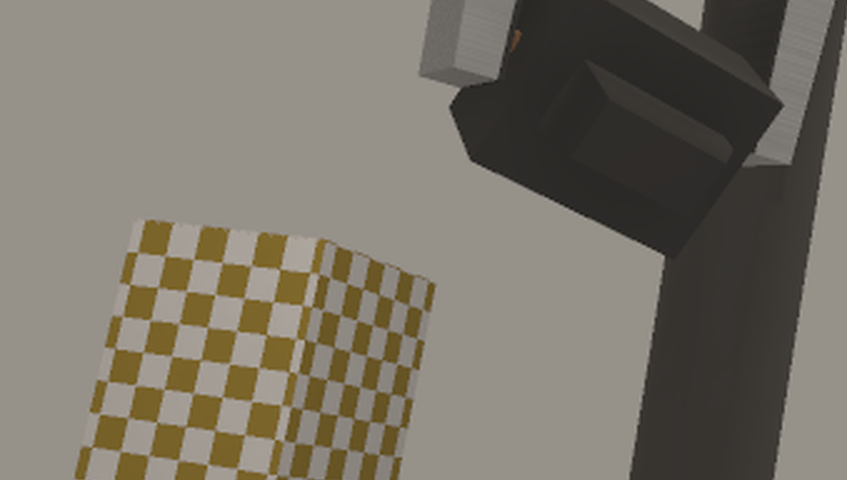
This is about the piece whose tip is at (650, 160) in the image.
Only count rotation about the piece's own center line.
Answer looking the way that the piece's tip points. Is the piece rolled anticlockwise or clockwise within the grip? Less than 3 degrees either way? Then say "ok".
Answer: Anticlockwise
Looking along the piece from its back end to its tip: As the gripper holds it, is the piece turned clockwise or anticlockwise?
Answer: Anticlockwise
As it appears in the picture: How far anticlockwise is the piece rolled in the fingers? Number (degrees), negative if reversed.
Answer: -12
